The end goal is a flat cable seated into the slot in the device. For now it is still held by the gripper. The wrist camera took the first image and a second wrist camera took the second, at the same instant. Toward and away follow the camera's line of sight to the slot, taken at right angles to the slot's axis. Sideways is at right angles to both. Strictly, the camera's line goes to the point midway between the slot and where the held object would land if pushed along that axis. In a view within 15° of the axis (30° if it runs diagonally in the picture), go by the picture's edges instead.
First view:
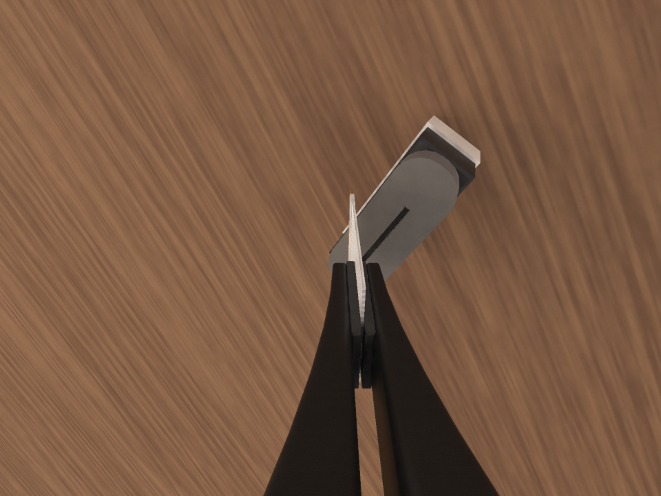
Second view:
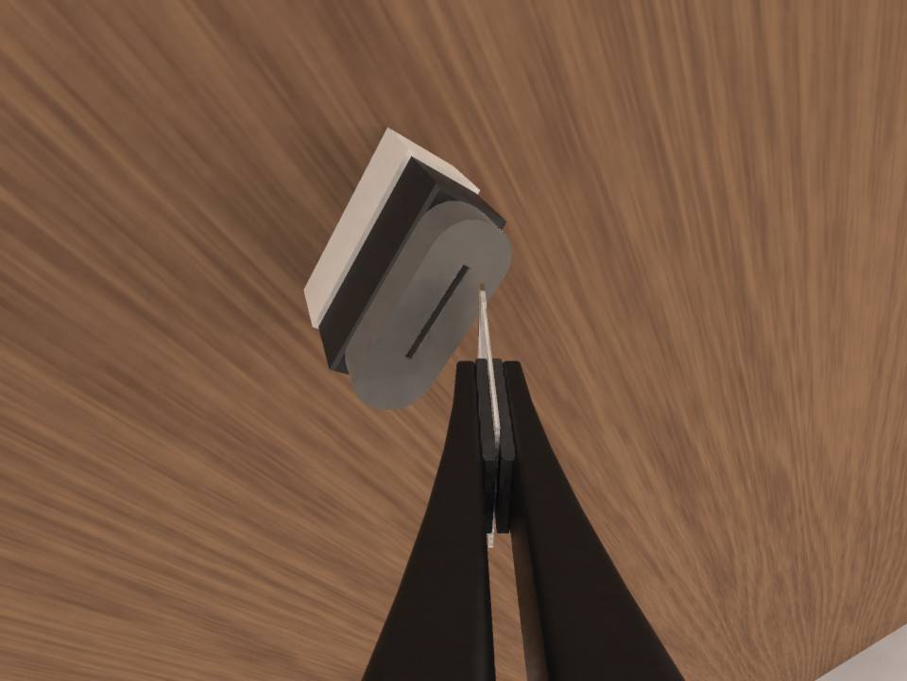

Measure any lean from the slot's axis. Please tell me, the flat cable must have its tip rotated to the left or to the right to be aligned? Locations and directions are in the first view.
To the right.

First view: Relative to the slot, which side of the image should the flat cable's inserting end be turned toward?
Right

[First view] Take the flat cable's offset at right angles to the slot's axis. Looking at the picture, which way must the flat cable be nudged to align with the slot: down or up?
Down

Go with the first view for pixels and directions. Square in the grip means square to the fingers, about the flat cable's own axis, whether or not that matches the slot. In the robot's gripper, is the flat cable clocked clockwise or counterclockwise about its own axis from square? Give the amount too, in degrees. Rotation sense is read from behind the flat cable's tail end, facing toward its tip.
0.0°

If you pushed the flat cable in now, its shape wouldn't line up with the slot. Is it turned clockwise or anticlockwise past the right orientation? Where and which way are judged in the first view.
It's turned anticlockwise past it.

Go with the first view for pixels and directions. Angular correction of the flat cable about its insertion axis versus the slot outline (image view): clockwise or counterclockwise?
clockwise

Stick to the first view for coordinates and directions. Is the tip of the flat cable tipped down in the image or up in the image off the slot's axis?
up
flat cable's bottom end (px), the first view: [350, 227]
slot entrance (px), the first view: [381, 238]
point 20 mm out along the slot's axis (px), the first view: [365, 266]
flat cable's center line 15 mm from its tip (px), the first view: [352, 252]
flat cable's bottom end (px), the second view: [480, 333]
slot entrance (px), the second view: [436, 314]
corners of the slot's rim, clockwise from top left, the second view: [463, 265], [469, 268], [411, 359], [405, 357]
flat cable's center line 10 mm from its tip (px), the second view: [482, 356]
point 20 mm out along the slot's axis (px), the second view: [467, 364]
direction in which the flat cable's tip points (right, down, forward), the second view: [0.00, -0.51, 0.86]
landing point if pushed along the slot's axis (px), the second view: [472, 322]
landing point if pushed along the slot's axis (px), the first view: [354, 222]

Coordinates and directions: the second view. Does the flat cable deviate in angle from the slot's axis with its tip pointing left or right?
right

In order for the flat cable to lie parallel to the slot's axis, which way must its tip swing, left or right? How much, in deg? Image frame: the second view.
left, 14.8°
